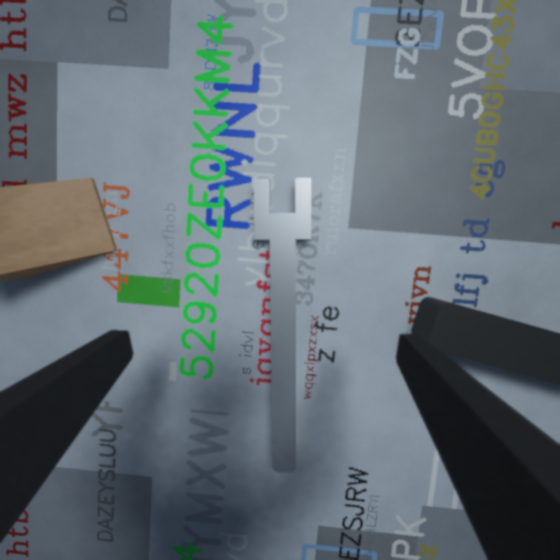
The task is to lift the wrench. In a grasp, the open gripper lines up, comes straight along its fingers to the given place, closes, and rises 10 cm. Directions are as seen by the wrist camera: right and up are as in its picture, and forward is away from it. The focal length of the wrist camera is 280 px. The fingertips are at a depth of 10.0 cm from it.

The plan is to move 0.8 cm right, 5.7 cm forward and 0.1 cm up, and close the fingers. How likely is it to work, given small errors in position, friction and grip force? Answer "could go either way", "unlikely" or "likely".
could go either way

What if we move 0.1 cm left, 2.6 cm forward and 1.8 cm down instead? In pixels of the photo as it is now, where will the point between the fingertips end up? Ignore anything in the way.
[263, 371]

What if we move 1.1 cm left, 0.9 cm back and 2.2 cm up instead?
[226, 282]
